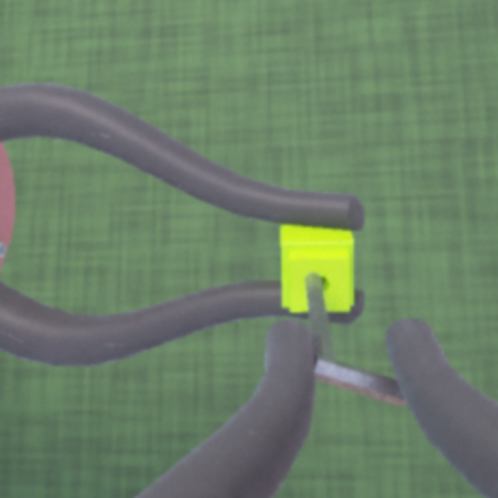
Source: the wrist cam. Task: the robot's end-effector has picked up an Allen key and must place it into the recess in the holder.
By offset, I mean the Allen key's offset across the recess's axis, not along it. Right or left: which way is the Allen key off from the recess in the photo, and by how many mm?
Left, 1 mm
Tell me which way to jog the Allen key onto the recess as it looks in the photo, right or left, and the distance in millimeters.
Right, 1 millimeter
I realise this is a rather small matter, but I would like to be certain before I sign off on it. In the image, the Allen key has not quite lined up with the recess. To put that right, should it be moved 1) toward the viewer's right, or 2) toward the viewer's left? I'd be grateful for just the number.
1
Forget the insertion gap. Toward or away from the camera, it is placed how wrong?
Too much toward the camera
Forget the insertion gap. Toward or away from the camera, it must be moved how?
Away from the camera
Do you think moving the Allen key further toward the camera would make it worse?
Yes
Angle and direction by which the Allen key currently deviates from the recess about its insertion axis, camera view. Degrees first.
20° clockwise
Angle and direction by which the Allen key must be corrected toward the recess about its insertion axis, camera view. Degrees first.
20° counterclockwise
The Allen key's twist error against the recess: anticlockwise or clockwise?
The twist error is clockwise.
